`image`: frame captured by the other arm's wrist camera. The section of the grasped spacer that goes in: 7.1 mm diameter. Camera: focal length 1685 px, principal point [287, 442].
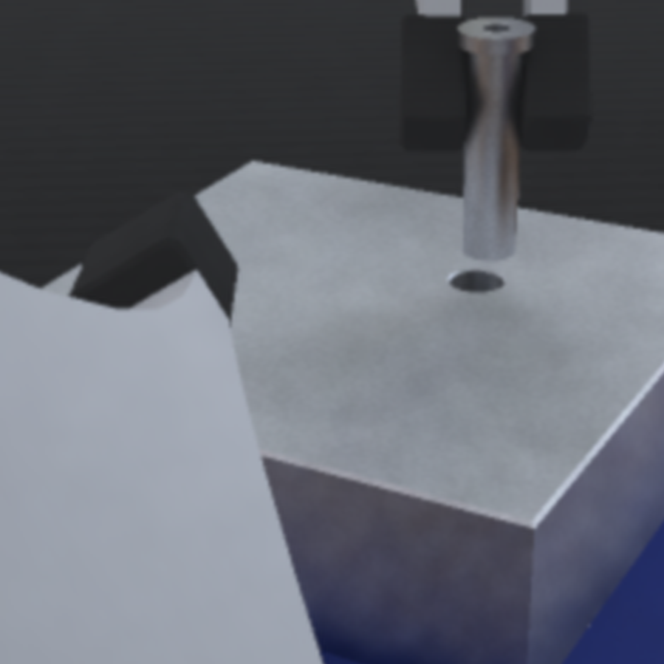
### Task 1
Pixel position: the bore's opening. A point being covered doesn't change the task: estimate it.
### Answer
[476, 280]
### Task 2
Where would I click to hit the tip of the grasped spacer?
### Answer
[488, 250]
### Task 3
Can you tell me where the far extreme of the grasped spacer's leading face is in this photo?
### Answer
[489, 240]
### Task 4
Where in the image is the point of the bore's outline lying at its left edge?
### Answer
[449, 279]
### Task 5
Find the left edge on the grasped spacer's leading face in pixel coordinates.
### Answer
[462, 250]
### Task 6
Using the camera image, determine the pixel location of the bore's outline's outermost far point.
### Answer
[477, 269]
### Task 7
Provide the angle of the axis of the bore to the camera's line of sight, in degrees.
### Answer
66°
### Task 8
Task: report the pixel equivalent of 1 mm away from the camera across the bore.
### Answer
3.0
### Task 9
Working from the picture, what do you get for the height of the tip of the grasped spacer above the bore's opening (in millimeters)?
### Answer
5.2 mm
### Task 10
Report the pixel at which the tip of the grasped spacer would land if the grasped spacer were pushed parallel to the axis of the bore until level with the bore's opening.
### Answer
[487, 286]
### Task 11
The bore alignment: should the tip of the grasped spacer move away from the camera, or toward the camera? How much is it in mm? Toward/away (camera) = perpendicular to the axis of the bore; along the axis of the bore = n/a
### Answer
Away, 1.8 mm
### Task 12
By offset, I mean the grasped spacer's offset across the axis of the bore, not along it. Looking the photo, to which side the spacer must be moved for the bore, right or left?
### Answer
Left
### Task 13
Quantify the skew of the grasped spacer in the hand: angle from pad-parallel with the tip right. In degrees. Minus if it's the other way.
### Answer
0
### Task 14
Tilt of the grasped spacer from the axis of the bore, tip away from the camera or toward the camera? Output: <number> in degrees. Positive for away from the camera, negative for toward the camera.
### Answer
0
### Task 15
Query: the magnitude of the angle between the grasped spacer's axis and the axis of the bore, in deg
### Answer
0°
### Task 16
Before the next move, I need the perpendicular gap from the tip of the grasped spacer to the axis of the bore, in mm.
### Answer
2.4 mm
